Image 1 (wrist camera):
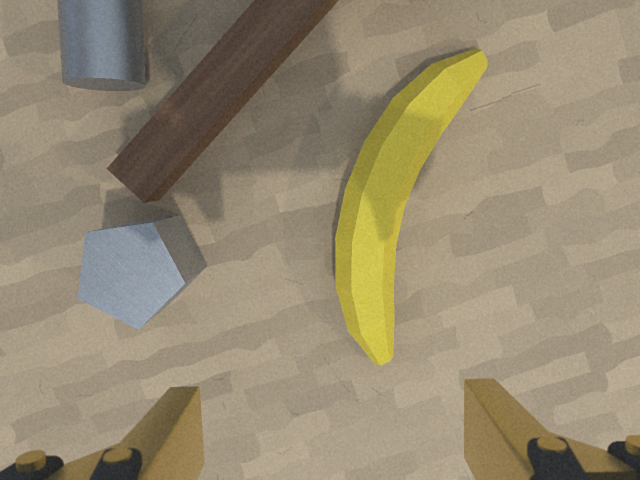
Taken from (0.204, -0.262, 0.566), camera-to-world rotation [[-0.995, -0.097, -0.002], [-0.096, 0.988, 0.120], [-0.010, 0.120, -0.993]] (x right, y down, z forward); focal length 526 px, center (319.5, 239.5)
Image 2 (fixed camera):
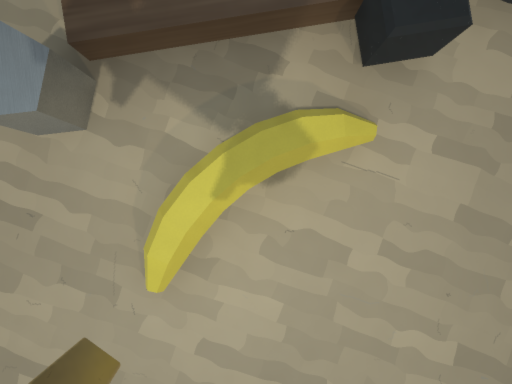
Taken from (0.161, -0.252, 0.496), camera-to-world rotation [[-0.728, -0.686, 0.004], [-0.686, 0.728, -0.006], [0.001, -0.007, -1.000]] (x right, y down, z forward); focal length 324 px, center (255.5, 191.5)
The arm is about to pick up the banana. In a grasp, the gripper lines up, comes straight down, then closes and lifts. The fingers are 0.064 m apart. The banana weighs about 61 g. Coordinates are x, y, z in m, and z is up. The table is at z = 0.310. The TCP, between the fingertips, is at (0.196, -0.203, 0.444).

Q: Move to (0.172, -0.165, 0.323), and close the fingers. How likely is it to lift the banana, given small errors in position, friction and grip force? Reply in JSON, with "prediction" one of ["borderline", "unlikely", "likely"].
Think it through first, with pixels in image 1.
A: Open fingertips: (304, 387) and (437, 383)
Their height above the table: 0.013 m
Way in: clear.
Between the pads: nothing. They close 0.004 m short of it.
Answer: {"prediction": "unlikely"}

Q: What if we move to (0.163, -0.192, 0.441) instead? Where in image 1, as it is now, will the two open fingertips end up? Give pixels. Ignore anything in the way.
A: (331, 473) and (586, 467)

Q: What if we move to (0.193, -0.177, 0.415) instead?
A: (227, 461) and (437, 456)

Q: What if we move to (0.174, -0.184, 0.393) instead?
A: (295, 413) and (480, 408)

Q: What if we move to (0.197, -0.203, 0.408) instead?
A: (226, 371) and (431, 366)
